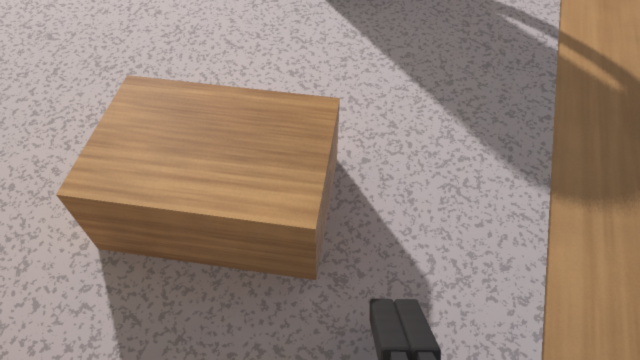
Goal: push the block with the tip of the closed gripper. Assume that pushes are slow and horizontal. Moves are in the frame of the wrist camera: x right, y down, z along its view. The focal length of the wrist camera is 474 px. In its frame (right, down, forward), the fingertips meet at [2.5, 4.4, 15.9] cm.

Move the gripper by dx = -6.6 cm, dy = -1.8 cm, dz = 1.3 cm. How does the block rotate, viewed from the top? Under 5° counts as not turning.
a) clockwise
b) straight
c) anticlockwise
b
